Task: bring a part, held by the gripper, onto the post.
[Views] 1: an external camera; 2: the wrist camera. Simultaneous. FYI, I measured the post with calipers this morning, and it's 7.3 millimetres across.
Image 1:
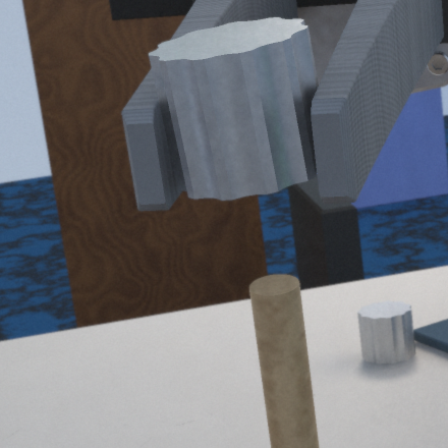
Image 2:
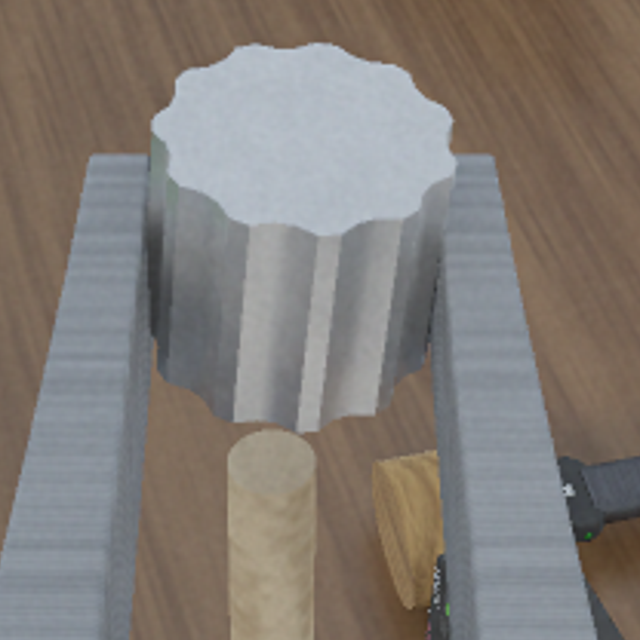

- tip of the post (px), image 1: (274,284)
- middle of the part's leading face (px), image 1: (254,172)
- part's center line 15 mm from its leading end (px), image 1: (234,69)
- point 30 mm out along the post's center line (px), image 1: (248,85)
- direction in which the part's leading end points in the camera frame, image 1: [0.18, 0.92, 0.36]
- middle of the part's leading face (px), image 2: (286,326)
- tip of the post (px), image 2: (271,461)
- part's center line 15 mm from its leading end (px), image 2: (301,179)
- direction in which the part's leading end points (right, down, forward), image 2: [-0.10, 0.81, 0.57]
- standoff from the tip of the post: 17 mm
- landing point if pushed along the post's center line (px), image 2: (286,478)
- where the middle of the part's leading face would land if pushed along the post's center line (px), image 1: (268,279)
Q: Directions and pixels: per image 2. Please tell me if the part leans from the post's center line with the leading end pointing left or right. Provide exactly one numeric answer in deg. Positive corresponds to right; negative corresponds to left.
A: -4.2
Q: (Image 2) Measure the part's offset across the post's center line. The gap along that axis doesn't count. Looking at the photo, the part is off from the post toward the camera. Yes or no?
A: Yes
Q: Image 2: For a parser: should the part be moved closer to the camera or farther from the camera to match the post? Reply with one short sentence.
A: It should be moved farther from the camera.
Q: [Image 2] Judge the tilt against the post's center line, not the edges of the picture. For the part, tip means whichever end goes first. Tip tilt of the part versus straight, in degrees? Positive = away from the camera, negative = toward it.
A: +2.2°
